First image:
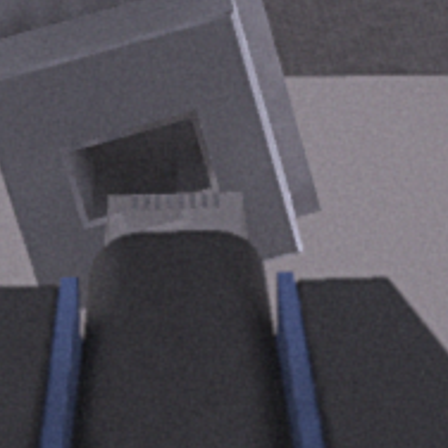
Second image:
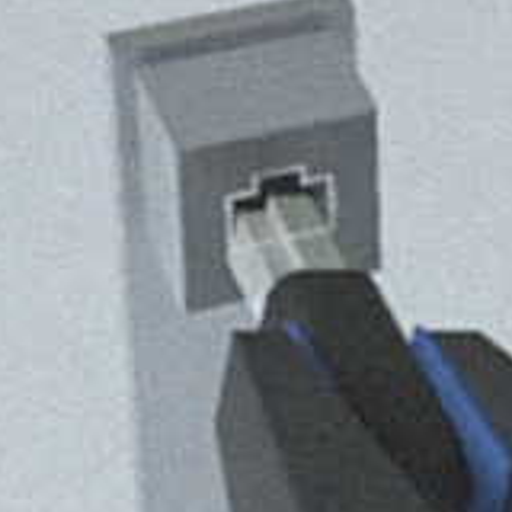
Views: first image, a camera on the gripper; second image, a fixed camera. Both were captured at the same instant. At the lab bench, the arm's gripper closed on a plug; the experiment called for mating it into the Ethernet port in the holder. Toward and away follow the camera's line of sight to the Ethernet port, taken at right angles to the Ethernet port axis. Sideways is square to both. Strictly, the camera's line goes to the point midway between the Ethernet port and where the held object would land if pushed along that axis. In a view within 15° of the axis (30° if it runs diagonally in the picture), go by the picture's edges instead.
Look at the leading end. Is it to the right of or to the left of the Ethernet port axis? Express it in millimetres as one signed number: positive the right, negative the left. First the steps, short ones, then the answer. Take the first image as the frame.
Leading end at (176, 228), Ethernet port at (139, 170)
Gap along the axis ≈ 8.6 mm
Pushed straight in, it lands at (175, 196)
Its miss has a component of 37.1 px to the right
Scale that way ≈ 10.73 px/mm
Offset = 37.1 / 10.73 = 3.5 mm
Answer: 3.5

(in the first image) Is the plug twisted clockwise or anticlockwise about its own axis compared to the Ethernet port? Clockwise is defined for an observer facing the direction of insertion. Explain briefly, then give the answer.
Across its leading end, its midline runs from (110, 229) to (242, 226)
Matched to the Ethernet port, that would run from (113, 245) to (239, 210)
So it's rolled about 15° clockwise
Answer: Clockwise

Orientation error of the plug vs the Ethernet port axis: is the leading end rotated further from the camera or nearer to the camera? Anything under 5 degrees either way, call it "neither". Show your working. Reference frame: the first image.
Leading end at (176, 228)
30 mm back along its center line: (180, 385)
If it were straight, that would be at (177, 376)
The difference has a component of 9.1 px further from the camera
At about 13.31 px/mm, that's 9.1 / 13.31 = 0.7 mm
Its rear end leans asin(0.7 / 30) = 1° that way, so its leading end points nearer to the camera
Answer: neither

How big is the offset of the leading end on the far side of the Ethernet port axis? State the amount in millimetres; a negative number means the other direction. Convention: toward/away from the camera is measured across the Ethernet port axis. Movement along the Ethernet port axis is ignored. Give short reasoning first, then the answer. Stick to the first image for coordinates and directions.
The first image: leading end at (176, 228), Ethernet port at (139, 170)
The second image: leading end at (279, 235), Ethernet port at (280, 212)
Let g be the gap along the axis, d the offset away from the first image's camera, and s the offset to the right in the first image
s ≈ 3.5 mm
In the first image it looks 4.9 mm out along the axis: 0.31 g + 0.95 d - 0.04 s = 4.9
In the second image it looks 2.3 mm out along the axis: 0.64 g - 0.62 d - 0.46 s = 2.3
Solving: g = 8.5 mm, d = 2.5 mm
Answer: 2.5
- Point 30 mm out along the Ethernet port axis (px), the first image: (131, 293)
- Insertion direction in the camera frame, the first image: [0.00, -0.22, 0.98]
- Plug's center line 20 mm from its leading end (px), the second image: (330, 334)
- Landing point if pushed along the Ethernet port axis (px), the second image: (259, 193)
